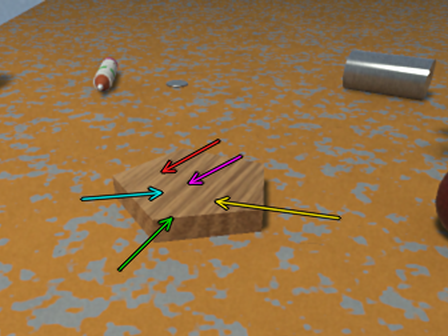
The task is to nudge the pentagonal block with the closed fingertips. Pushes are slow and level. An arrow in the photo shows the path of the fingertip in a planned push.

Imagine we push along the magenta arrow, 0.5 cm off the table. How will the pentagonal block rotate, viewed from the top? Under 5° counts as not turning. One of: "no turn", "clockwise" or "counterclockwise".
counterclockwise
